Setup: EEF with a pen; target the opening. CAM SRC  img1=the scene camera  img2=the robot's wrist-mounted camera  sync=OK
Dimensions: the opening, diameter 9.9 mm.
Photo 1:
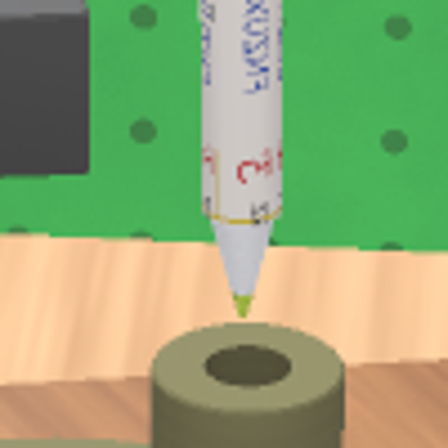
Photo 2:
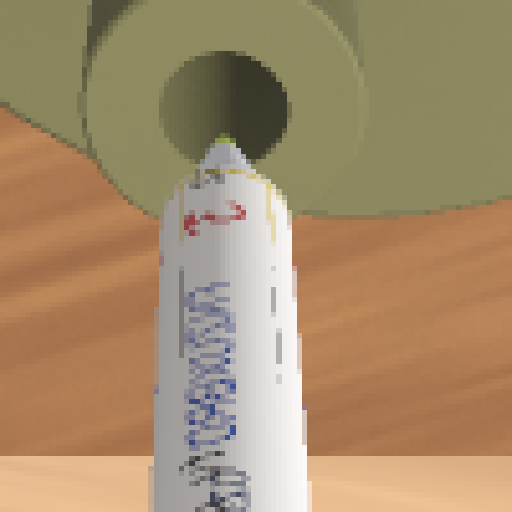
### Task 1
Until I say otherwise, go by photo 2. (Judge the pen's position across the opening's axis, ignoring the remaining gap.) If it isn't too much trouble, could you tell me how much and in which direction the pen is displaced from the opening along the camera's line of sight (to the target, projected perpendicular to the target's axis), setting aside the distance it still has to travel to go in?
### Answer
1 mm toward the camera
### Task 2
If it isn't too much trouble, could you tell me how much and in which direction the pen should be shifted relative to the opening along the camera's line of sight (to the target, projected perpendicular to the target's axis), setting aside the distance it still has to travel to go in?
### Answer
1 mm away from the camera
